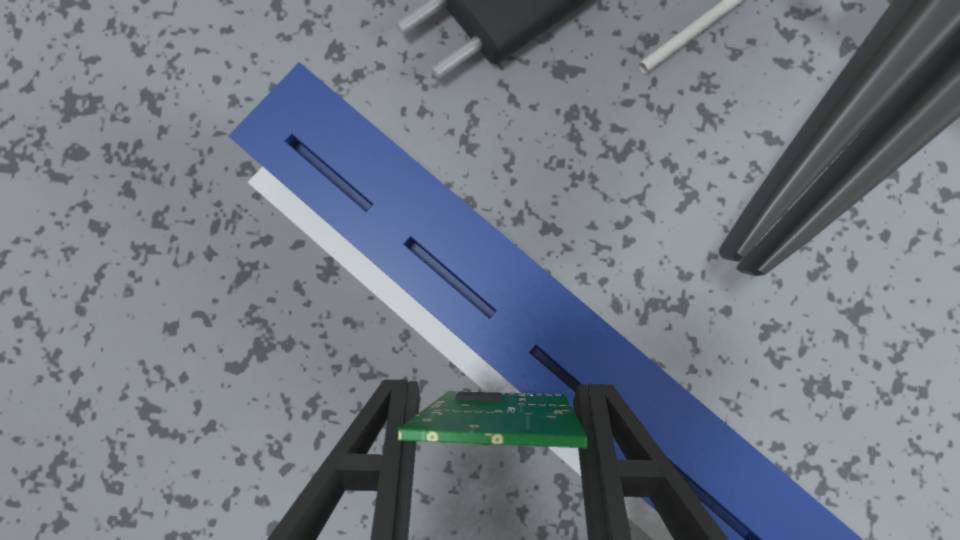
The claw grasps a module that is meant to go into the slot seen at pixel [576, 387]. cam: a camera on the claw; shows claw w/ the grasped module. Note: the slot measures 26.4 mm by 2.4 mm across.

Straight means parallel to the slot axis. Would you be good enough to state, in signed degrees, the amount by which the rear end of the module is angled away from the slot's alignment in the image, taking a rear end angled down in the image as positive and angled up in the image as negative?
+2°
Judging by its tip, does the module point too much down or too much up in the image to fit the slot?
up
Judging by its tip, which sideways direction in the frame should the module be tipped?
Left
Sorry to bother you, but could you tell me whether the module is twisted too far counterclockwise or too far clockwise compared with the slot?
Counterclockwise
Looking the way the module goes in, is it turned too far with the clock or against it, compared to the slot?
Against it
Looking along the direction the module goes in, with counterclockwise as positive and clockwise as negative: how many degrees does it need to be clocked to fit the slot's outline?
-40°
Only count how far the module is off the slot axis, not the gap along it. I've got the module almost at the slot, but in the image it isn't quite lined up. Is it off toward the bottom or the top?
bottom
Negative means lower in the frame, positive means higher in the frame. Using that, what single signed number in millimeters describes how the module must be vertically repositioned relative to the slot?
+1.8 mm
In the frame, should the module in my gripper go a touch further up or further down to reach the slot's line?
up
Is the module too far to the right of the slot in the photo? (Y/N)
N
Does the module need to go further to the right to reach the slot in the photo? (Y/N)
Y
